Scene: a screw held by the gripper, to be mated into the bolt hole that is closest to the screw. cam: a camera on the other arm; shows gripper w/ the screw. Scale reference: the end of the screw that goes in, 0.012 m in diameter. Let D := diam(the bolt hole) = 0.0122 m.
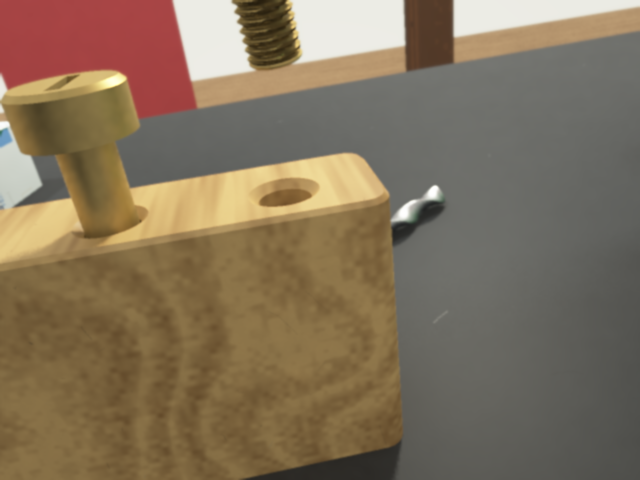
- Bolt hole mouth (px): (283, 191)
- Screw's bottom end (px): (276, 60)
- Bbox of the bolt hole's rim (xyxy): [256, 180, 310, 202]
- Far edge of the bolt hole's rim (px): (282, 181)
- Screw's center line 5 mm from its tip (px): (270, 36)
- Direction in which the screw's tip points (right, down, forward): [0.18, 0.77, 0.61]
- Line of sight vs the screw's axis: 71.8°
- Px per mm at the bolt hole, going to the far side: 1.7
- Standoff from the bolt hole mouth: 26.9 mm
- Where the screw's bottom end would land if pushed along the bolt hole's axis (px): (293, 178)
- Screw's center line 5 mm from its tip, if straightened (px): (272, 34)

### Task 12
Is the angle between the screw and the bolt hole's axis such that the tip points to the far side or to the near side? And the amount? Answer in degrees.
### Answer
Far side, 9.8°

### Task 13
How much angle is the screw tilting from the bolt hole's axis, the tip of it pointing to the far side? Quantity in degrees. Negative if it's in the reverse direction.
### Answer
9.8

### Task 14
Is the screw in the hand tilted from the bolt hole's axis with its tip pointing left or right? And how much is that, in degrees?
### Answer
Right, 5.1°

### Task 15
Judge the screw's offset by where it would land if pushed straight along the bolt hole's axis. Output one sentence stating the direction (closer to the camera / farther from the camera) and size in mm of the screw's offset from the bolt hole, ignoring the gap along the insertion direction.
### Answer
The screw is 6.7 mm farther from the camera.

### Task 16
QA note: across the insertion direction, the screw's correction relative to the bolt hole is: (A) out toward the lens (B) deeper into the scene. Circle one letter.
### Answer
A
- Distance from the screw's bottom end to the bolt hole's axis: 7.3 mm
